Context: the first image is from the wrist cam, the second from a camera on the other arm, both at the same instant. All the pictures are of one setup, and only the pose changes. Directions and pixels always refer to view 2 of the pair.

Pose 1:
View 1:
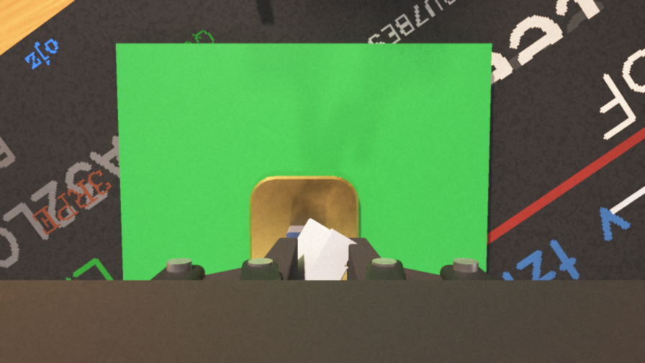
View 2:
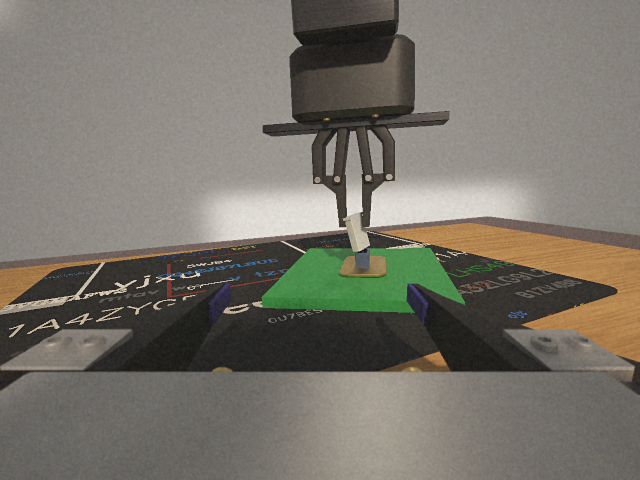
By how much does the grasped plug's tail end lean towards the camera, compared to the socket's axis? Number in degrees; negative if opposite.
-0.2
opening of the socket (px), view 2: [362, 250]
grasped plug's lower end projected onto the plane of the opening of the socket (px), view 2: [361, 252]

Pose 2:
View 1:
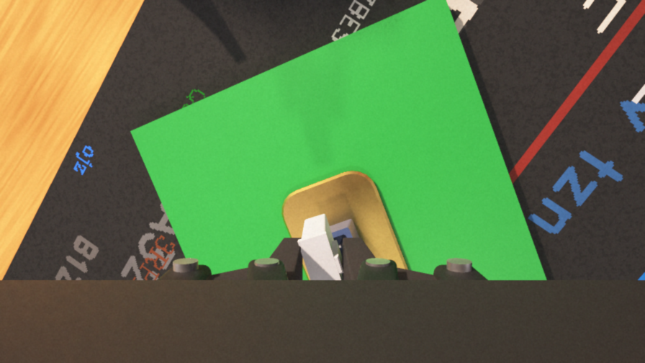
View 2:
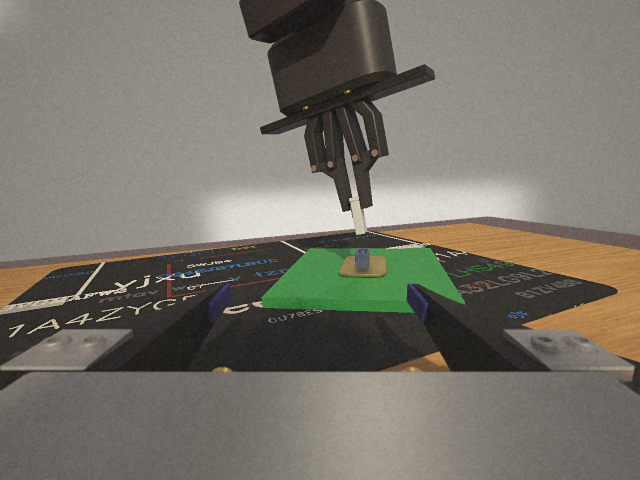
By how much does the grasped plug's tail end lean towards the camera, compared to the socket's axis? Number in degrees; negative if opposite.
-2.6
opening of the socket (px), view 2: [362, 250]
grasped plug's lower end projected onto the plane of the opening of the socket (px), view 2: [362, 254]

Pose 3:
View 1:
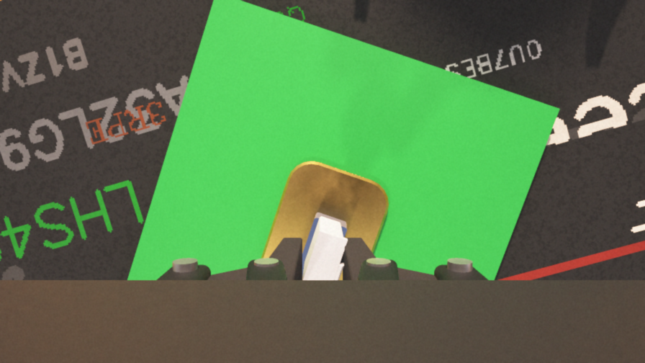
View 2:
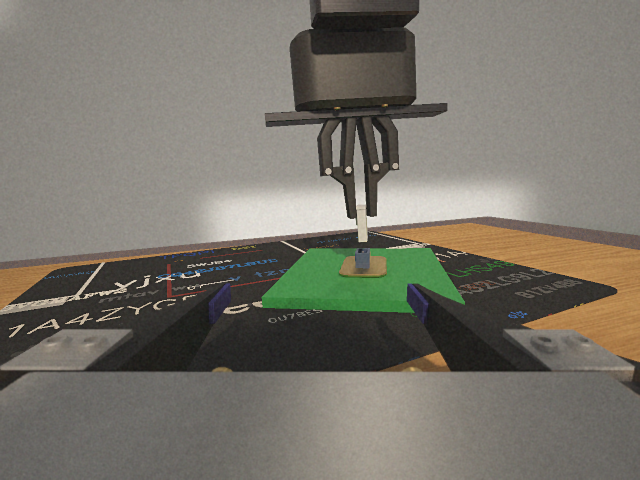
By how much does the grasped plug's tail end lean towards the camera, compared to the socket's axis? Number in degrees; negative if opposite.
0.0
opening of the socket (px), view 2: [362, 250]
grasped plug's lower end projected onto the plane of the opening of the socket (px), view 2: [363, 251]

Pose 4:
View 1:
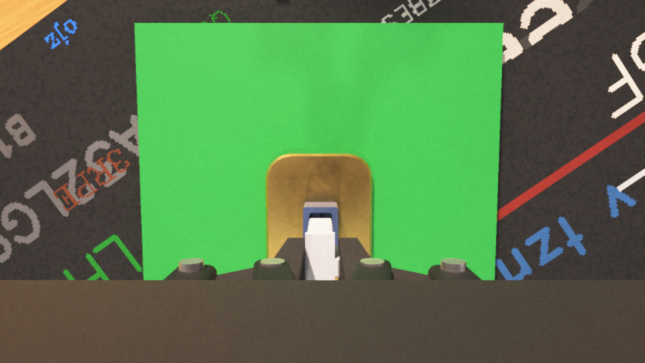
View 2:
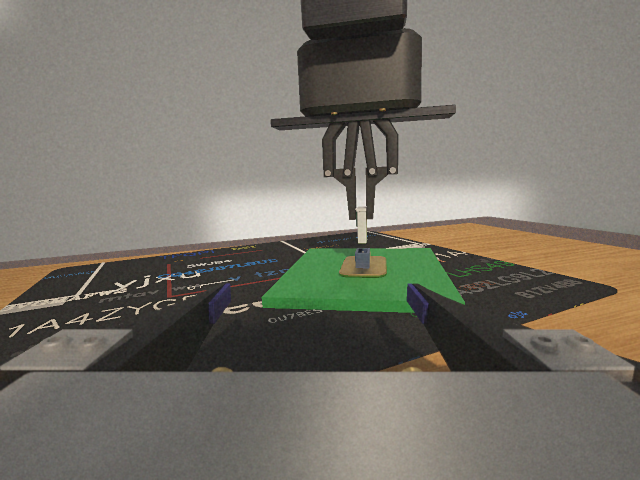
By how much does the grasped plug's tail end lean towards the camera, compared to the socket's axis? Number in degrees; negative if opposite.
0.0
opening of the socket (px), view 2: [362, 250]
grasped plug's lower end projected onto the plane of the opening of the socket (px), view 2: [362, 250]

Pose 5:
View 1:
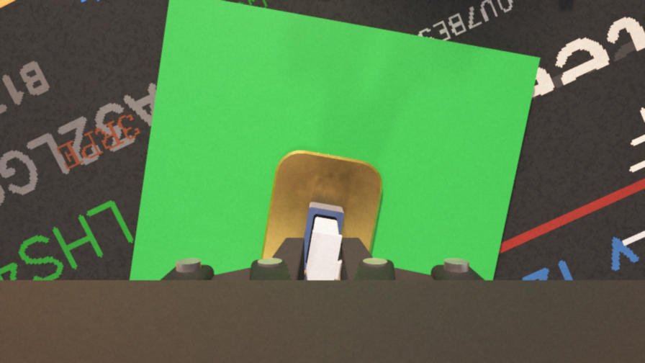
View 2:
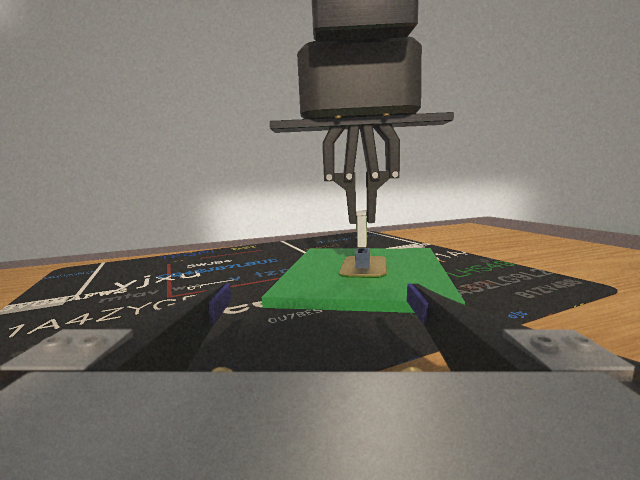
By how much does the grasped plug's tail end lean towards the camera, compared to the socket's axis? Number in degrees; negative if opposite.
+0.2
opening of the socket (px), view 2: [362, 250]
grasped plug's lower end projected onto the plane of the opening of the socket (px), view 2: [362, 250]

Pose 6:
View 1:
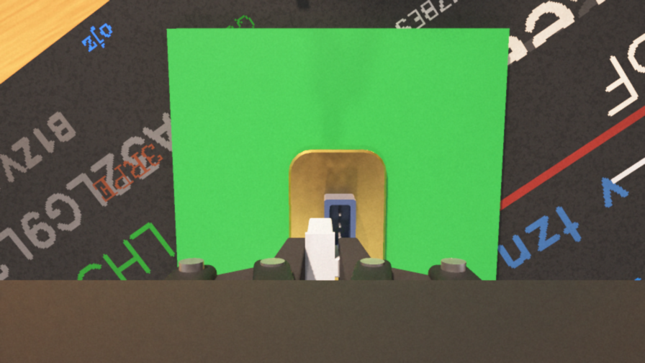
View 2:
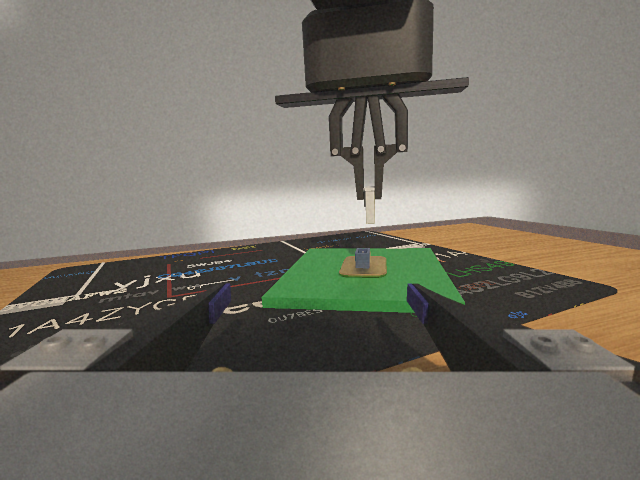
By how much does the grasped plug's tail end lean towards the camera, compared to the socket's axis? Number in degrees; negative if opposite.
+2.9
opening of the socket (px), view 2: [362, 250]
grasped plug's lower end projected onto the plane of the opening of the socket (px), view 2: [371, 250]
